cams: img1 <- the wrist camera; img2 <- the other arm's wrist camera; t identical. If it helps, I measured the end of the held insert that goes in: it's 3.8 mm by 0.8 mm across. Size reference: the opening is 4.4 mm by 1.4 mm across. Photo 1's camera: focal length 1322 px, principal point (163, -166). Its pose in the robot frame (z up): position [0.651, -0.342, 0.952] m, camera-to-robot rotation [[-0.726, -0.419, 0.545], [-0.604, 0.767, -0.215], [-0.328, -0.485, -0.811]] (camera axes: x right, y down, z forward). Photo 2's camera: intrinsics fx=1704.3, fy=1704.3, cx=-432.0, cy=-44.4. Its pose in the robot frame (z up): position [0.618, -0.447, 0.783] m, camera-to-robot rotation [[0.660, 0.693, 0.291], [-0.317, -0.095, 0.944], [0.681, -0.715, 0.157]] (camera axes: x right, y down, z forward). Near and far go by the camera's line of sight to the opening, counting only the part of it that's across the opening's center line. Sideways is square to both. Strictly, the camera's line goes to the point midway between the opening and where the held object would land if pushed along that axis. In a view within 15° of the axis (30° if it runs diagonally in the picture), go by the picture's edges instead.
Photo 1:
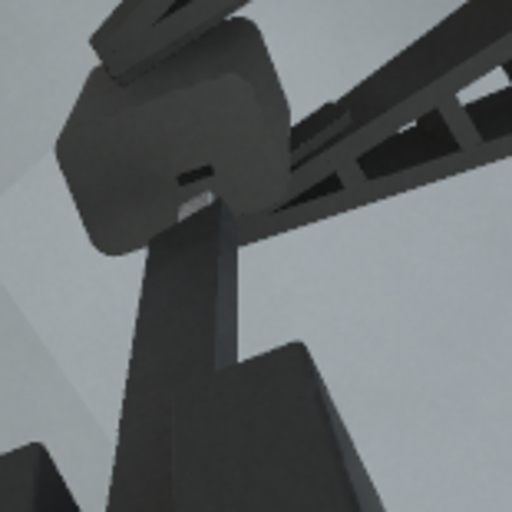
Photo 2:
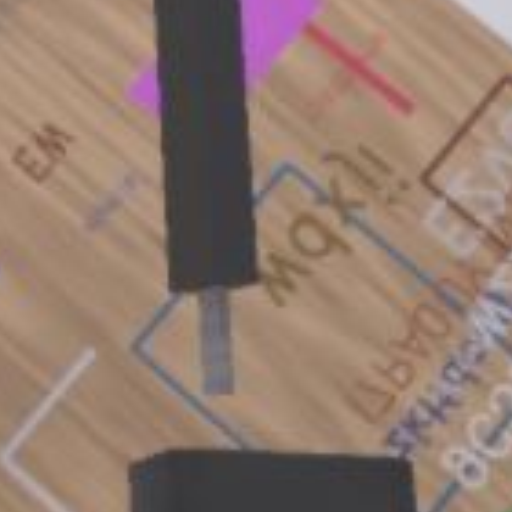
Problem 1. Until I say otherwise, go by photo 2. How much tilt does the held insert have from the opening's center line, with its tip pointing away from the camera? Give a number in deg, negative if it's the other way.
+2

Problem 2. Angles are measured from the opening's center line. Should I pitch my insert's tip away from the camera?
No.

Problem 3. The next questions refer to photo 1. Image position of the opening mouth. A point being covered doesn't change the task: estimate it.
(195, 175)

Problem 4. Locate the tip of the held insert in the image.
(196, 200)

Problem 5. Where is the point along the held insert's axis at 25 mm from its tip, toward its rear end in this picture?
(186, 309)

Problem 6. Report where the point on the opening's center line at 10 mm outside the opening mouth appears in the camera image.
(188, 212)

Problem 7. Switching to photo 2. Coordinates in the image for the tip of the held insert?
(219, 394)

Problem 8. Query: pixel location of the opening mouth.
(239, 458)

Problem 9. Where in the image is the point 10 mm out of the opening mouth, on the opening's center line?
(229, 322)

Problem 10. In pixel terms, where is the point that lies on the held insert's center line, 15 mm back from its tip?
(207, 196)

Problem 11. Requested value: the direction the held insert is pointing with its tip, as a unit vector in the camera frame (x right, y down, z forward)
[-0.05, 0.96, -0.29]

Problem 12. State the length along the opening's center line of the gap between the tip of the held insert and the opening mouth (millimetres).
4.5

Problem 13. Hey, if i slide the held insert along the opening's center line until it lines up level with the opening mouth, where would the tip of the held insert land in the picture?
(223, 457)

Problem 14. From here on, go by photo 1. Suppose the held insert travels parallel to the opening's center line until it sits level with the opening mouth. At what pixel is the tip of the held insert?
(199, 184)
